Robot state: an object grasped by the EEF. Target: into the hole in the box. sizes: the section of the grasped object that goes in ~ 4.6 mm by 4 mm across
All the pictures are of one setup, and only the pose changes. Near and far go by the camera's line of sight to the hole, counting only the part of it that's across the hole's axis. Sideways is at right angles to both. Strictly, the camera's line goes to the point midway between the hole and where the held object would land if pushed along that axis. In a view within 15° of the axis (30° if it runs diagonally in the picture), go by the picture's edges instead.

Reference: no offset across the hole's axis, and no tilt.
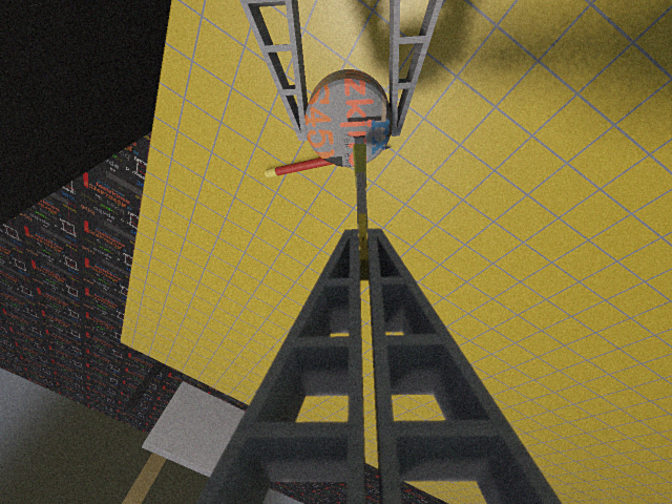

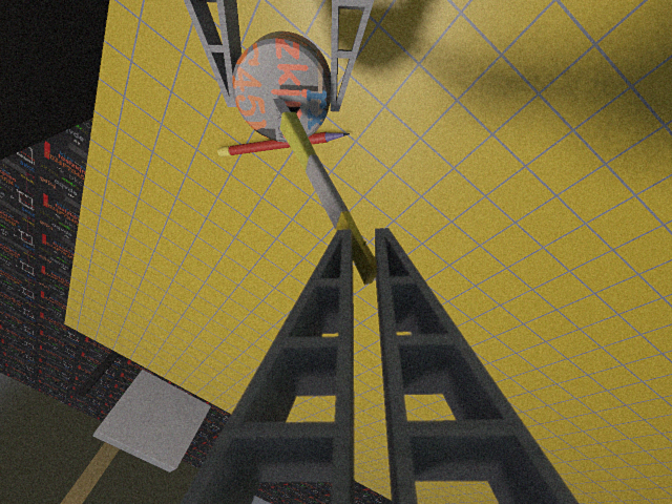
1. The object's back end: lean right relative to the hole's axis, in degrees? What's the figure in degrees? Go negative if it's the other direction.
28

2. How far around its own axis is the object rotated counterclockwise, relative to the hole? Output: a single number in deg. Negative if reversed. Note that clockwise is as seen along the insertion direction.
-11
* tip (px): (277, 101)

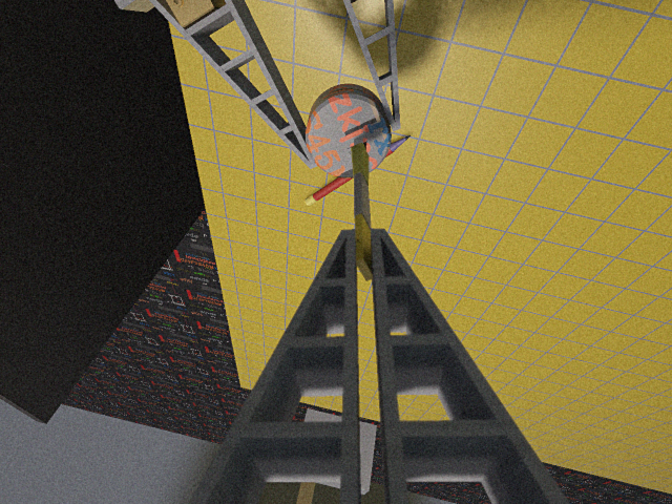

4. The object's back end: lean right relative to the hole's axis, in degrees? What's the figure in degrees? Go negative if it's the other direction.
-2
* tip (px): (359, 139)

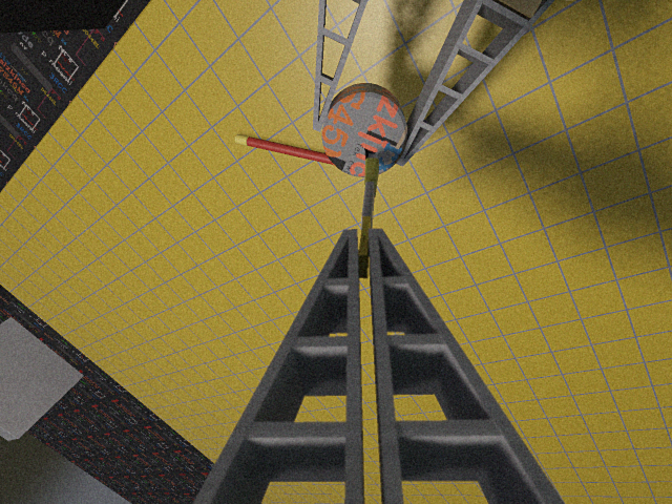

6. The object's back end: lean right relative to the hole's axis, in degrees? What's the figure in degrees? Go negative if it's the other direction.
-3
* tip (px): (373, 156)

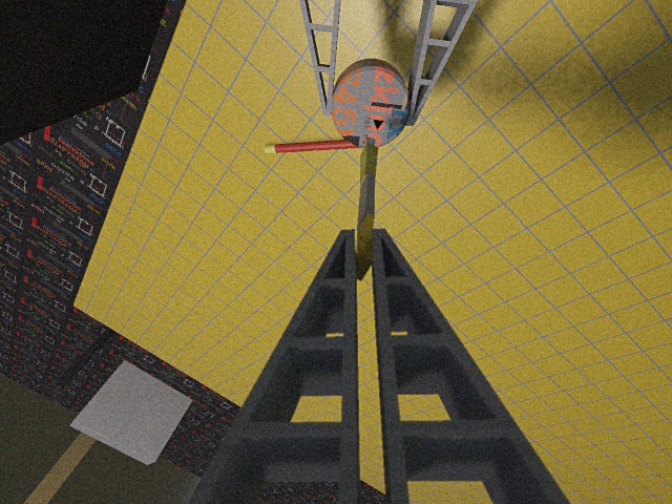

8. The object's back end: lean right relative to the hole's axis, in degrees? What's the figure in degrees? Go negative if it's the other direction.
-3
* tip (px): (369, 139)

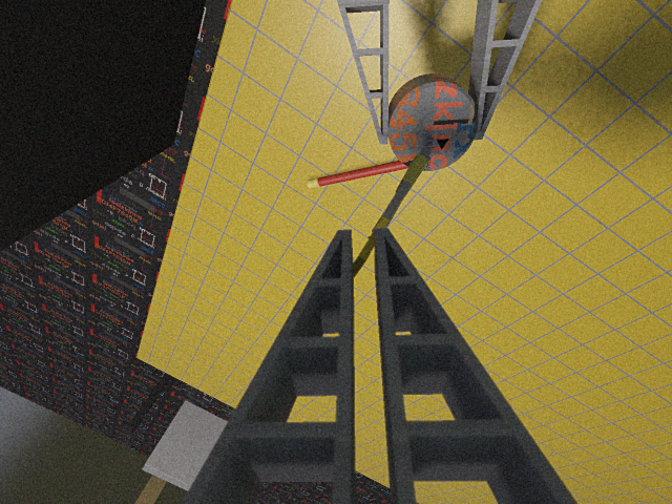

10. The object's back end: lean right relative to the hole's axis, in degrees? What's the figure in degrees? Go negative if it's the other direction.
-18
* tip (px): (425, 152)

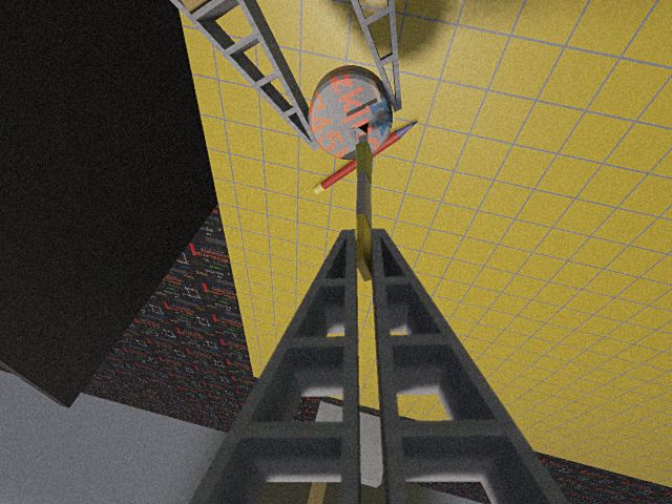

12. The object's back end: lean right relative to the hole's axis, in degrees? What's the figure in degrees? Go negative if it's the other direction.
-2

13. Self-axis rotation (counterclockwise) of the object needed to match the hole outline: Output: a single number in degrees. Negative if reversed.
5
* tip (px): (364, 137)

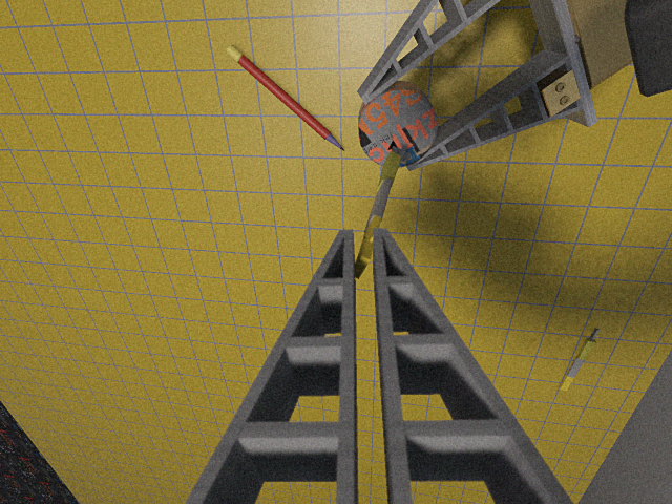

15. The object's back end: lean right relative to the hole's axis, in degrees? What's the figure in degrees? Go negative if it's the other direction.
-10
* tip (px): (395, 150)
